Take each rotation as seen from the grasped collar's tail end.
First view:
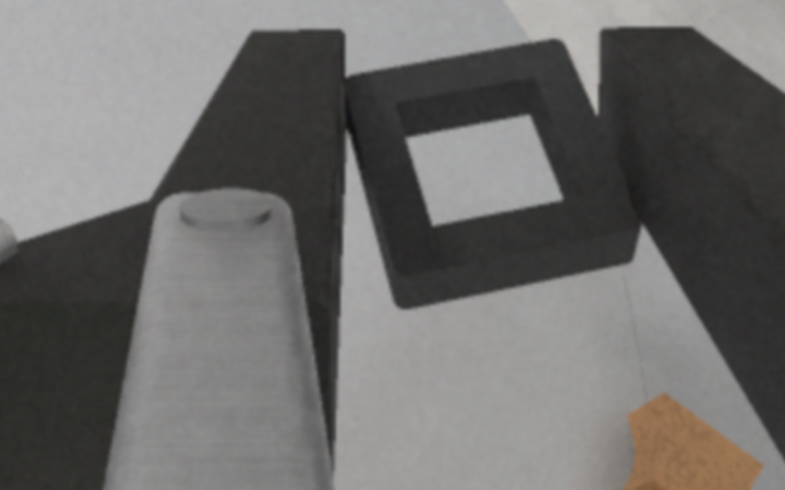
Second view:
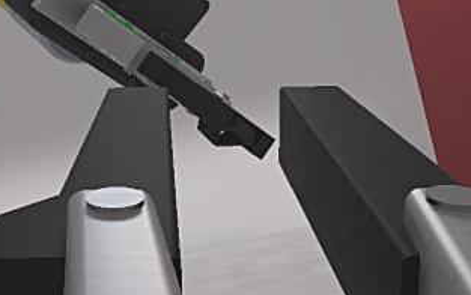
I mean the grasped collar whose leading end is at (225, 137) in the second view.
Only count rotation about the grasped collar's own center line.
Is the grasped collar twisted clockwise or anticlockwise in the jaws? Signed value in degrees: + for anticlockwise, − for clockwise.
+12
